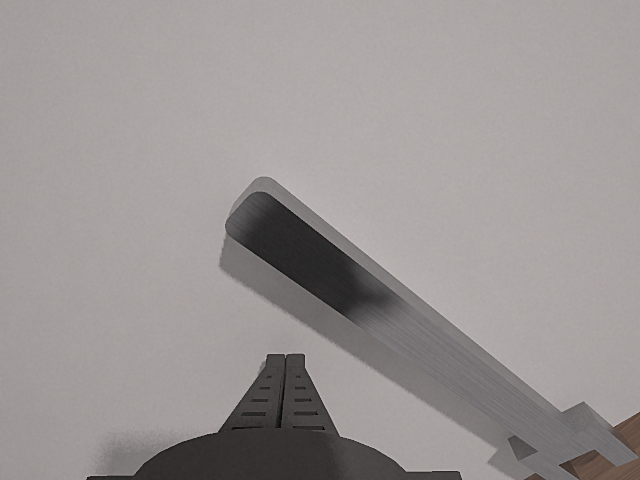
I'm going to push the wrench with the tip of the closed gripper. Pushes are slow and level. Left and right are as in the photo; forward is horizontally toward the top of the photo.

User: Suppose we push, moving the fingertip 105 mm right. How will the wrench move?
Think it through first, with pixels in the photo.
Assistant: The push goes from (286, 360) to (549, 357).
In the photo, it goes mostly right.
The center of mass is at (479, 378).
The push's line passes above the center of mass.
Pushing right, above the center of mass, turns it clockwise.
Answer: It slides, and turns clockwise by about 25° (seen from above).
